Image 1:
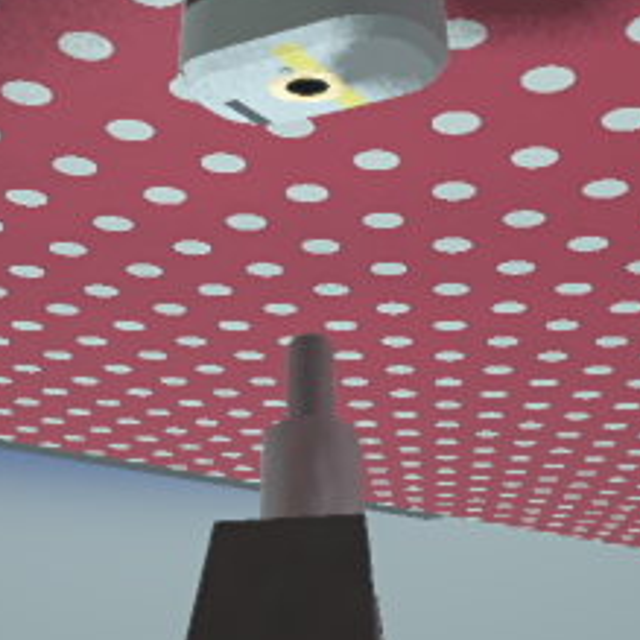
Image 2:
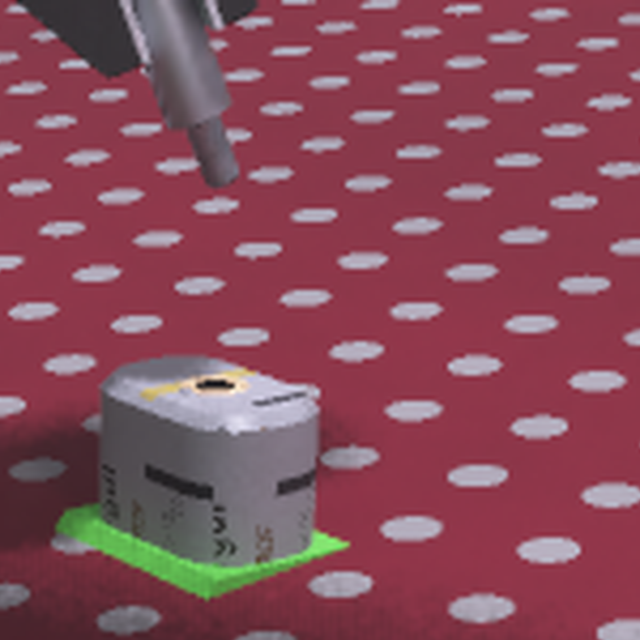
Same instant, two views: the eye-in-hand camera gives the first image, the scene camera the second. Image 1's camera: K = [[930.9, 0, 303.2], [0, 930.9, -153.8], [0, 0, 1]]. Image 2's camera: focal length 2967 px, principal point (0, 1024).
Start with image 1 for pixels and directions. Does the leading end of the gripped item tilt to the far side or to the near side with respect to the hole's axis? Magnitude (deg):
far side, 21.7°

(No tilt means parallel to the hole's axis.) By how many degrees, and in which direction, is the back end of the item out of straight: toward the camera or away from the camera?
21.7°, toward the camera
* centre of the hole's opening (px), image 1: (307, 86)
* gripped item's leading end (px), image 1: (310, 341)
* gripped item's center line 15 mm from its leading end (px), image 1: (311, 483)
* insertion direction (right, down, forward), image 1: [-0.02, -0.79, 0.62]
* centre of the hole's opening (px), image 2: (215, 385)
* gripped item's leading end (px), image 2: (224, 182)
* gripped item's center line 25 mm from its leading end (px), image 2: (166, 24)
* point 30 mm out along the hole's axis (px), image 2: (219, 189)
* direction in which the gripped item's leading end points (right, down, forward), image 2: [0.38, 0.79, 0.48]
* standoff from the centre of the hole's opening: 31.0 mm
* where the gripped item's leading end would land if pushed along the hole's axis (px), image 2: (219, 385)
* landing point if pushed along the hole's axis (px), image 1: (305, 88)
